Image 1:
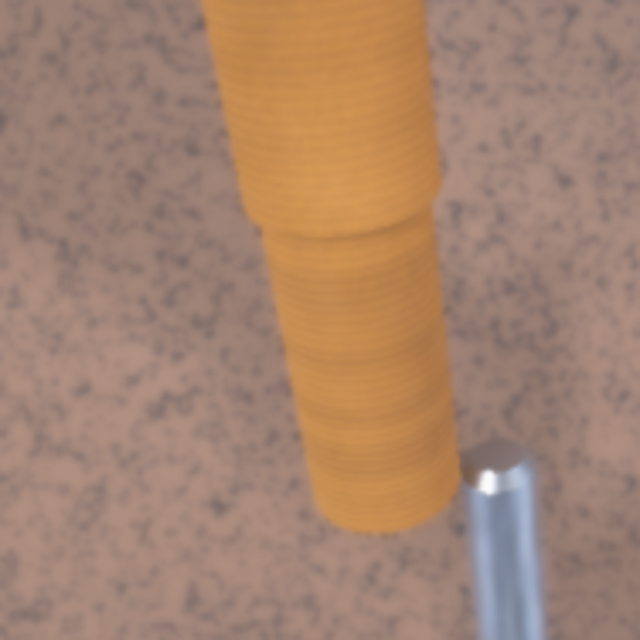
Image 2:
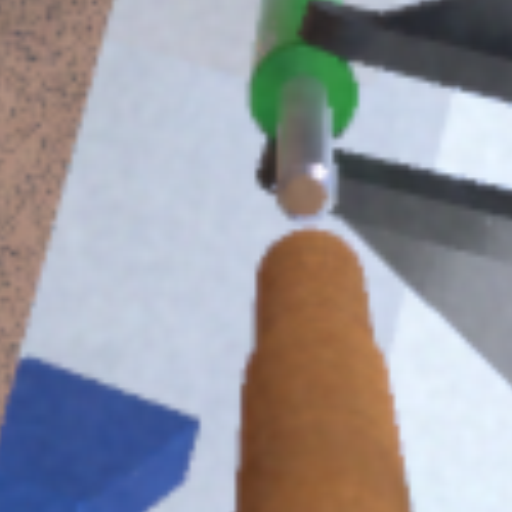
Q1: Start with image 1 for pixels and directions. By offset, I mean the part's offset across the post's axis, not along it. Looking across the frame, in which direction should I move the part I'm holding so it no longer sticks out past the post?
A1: To the right.
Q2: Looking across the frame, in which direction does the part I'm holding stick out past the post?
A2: To the left.
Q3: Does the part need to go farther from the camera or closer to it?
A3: Farther from the camera, by 1.5 mm.
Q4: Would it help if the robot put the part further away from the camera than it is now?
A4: Yes
